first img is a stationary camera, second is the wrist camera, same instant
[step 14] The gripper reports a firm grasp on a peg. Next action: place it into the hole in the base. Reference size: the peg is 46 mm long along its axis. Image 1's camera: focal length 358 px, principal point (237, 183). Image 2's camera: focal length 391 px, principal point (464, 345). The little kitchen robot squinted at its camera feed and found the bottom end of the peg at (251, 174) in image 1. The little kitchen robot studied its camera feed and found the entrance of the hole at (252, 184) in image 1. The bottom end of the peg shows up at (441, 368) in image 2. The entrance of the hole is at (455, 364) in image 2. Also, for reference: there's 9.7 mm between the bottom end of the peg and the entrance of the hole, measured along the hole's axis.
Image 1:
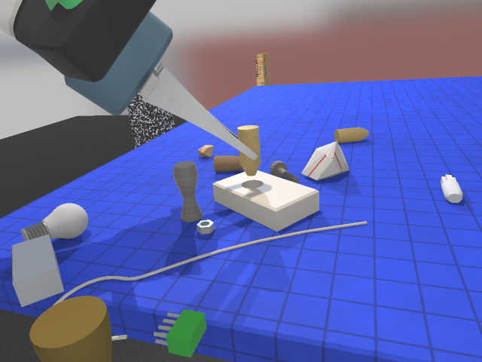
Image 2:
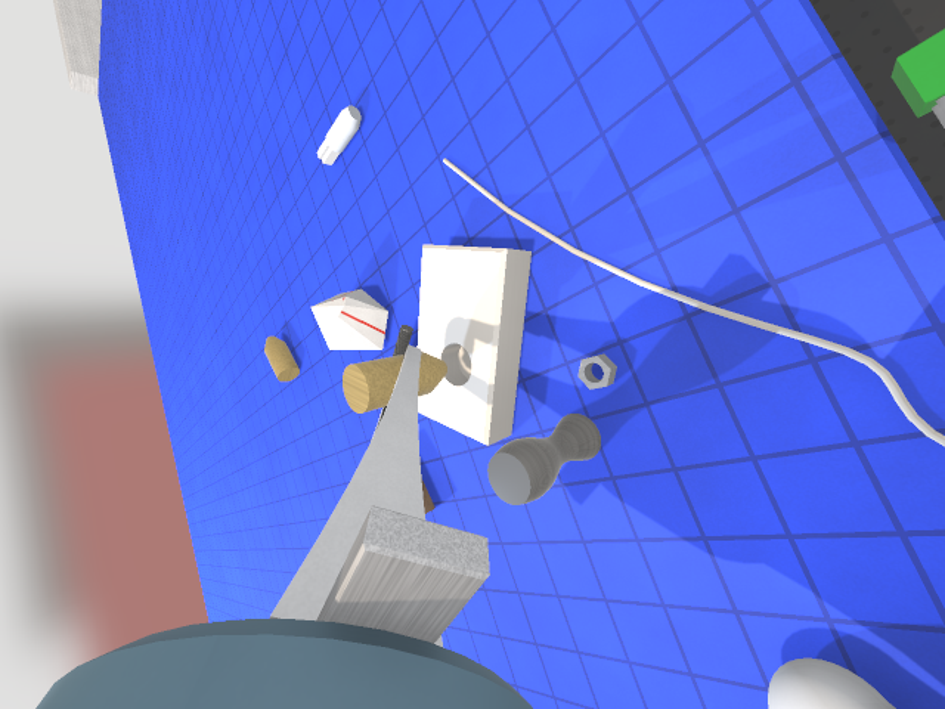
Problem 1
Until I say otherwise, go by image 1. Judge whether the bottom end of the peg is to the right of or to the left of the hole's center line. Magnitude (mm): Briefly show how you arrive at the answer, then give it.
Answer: Leading end at (251, 174), hole at (252, 184)
Gap along the axis ≈ 9.7 mm
Pushed straight in, it lands at (252, 184)
Its miss has a component of 0.3 px to the left
Scale that way ≈ 1.02 px/mm
Offset = 0.3 / 1.02 = 0.3 mm
Answer: 0.3 mm left

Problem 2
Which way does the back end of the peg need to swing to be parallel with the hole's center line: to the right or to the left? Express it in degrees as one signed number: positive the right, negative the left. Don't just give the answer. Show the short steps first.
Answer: Leading end at (251, 174)
30 mm back along its center line: (249, 144)
If it were straight, that would be at (249, 144)
The difference has a component of 0.1 px to the left
At about 1.07 px/mm, that's 0.1 / 1.07 = 0.1 mm
Its back end leans asin(0.1 / 30) = 0° that way
Answer: 0

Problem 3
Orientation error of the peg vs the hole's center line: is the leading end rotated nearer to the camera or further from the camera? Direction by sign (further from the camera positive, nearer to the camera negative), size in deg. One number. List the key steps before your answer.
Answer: If it were straight, the peg would be seen about 69° from end-on
It's seen about 72° from end-on
Its back end leans 72 - 69 = 3° further from the camera, so its leading end points nearer to the camera
Answer: -3

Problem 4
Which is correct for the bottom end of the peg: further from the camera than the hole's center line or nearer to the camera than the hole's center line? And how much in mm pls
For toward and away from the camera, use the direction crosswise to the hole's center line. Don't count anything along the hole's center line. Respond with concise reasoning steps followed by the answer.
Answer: Image 1: leading end at (251, 174), hole at (252, 184)
Image 2: leading end at (441, 368), hole at (455, 364)
Let g be the gap along the axis, d the offset away from image 1's camera, and s the offset to the right in image 1
s ≈ -0.3 mm
In image 1 it looks 9.0 mm out along the axis: 0.93 g + 0.38 d = 9.0
In image 2 it looks 0.3 mm across the axis (down is positive): 0.48 d - 0.88 s = 0.3
Solving: g = 9.6 mm, d = 0.1 mm
Answer: 0.1 mm further

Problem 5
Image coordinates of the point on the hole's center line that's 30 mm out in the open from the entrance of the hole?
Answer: (250, 154)

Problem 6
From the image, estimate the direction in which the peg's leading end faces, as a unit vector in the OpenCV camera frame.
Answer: [0.08, 0.94, 0.34]

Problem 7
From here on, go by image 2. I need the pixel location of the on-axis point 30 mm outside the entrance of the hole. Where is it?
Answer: (408, 374)

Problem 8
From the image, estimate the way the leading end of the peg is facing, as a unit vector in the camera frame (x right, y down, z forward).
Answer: [0.70, -0.14, 0.70]

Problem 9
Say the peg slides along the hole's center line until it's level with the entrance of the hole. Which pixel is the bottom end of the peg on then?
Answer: (455, 365)
